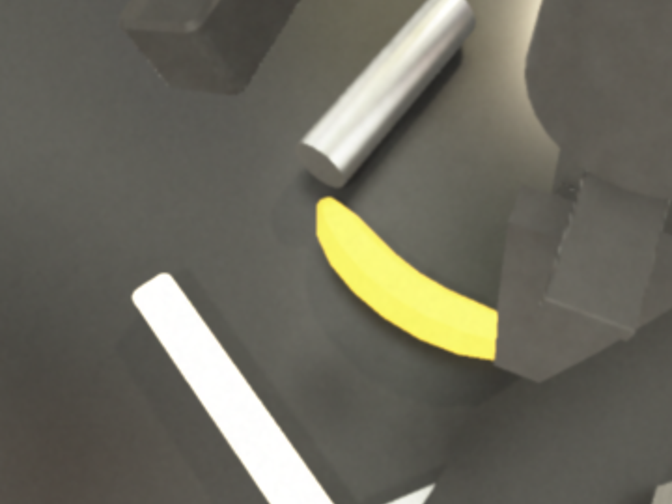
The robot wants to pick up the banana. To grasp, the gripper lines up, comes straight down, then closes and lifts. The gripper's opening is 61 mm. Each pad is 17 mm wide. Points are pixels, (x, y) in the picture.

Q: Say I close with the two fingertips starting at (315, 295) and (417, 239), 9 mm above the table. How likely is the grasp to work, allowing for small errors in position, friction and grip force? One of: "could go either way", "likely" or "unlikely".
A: likely
